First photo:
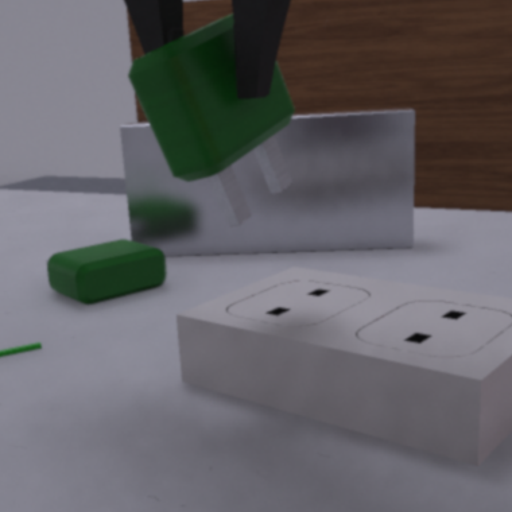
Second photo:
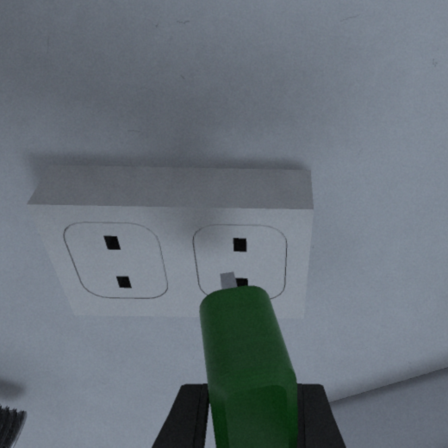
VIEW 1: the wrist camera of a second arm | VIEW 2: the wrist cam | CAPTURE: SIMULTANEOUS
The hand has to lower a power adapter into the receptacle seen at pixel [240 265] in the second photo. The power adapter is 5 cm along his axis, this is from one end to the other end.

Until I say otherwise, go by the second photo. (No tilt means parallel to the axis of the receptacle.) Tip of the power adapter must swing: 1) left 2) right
2

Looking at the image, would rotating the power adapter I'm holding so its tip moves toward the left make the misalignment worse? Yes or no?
Yes

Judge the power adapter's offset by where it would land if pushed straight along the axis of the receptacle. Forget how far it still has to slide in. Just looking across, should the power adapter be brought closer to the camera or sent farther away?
farther away

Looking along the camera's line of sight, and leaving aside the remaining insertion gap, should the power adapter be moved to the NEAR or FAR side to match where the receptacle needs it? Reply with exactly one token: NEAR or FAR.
FAR

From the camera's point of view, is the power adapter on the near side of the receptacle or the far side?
The near side.

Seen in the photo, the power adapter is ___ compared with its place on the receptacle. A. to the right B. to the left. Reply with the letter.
B

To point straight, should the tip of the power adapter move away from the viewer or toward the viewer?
toward
